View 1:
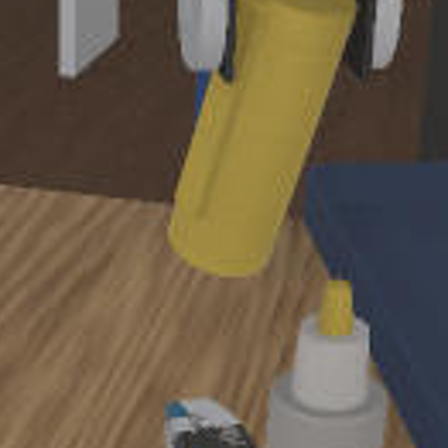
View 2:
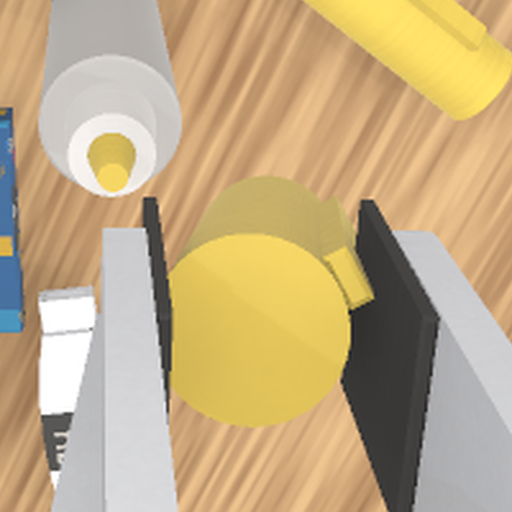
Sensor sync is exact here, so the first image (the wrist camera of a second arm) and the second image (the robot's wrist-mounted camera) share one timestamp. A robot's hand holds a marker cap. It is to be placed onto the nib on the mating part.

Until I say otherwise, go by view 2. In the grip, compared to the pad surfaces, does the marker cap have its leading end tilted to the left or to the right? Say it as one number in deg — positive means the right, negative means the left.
+10

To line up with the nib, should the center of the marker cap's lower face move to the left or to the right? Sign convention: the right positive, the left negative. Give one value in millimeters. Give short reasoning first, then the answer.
Leading end at [266, 244], nib at [113, 177]
Gap along the axis ≈ 5.4 mm
Pushed straight on, it lands at [261, 228]
Its miss has a component of 136.3 px to the right
Scale that way ≈ 7.36 px/mm
Offset = 136.3 / 7.36 = 18.5 mm
Final answer: -18.5

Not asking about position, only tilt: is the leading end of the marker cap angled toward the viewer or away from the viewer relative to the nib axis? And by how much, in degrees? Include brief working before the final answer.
If it were straight, the marker cap would be seen about 25° from end-on
It's seen about 9° from end-on
Its tail end leans 25 - 9 = 16° toward the viewer, so its leading end points away from the viewer
Final answer: Away, 16°

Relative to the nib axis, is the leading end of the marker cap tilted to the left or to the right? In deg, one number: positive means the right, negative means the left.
+7

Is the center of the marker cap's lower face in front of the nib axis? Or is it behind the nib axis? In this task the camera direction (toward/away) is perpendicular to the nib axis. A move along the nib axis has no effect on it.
Behind

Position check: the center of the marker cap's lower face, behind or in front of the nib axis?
Behind

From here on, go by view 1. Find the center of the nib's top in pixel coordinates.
[339, 284]

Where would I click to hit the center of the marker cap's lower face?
[218, 244]

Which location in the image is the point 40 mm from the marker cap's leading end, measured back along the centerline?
[282, 50]

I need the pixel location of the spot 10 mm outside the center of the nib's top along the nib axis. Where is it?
[343, 232]

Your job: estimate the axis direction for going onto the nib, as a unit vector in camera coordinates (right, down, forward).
[-0.03, 0.94, 0.34]

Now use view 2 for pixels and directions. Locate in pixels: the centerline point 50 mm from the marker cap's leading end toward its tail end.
[250, 327]

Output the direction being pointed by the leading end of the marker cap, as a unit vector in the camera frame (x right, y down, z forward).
[0.16, -0.15, 0.98]

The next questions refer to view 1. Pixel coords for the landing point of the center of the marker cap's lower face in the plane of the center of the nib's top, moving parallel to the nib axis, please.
[216, 272]
